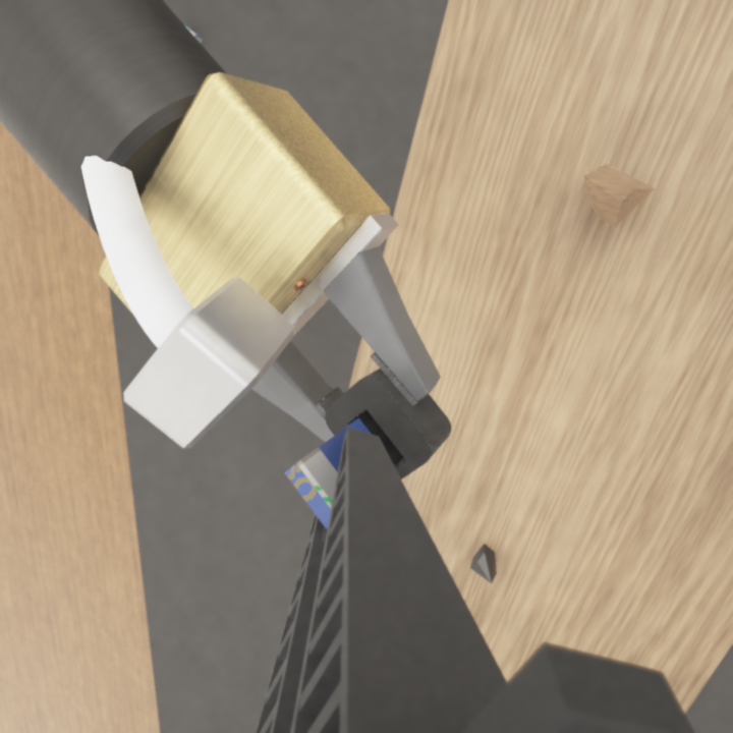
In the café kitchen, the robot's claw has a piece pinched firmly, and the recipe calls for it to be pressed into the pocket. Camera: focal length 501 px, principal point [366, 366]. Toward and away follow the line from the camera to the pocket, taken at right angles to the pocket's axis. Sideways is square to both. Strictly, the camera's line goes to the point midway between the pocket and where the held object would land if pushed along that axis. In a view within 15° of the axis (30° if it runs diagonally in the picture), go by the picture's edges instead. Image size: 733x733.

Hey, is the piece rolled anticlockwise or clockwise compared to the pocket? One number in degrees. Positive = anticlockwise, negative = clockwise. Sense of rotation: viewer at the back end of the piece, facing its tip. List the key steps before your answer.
Across its tip, its midline runs from [354, 425] to [388, 468]
Matched to the pocket, that would run from [354, 425] to [388, 468]
So it's rolled about 0°
Answer: 0

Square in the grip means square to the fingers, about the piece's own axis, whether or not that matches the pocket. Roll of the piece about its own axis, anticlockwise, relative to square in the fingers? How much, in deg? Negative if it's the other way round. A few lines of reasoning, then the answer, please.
Across its tip, its midline runs from [354, 425] to [388, 468]
Square in the fingers, that would run from [349, 431] to [393, 462]
So it's rolled about 22° clockwise
Answer: -22

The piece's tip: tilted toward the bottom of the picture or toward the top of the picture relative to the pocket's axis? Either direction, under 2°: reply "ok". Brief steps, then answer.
Tip at [371, 446]
30 mm back along its center line: [323, 488]
If it were straight, that would be at [323, 488]
The difference has a component of 0.1 px toward the top of the picture
At about 3.65 px/mm, that's 0.1 / 3.65 = 0.0 mm
Its back end leans asin(0.0 / 30) = 0° that way
Answer: ok

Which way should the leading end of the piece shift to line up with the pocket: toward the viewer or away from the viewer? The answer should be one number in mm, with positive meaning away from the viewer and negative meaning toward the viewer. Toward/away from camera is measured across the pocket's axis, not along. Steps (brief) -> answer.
Tip at [371, 446], pocket at [376, 441]
Gap along the axis ≈ 5.6 mm
Pushed straight in, it lands at [378, 440]
Its miss has a component of 2.3 px toward the viewer
Scale that way ≈ 2.44 px/mm
Offset = 2.3 / 2.44 = 0.9 mm
Answer: 0.9
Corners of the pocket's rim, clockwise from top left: [347, 423], [365, 408], [406, 460], [387, 474]
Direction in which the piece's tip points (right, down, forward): [0.45, -0.25, 0.86]
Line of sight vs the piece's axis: 36°
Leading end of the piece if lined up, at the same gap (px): [369, 448]
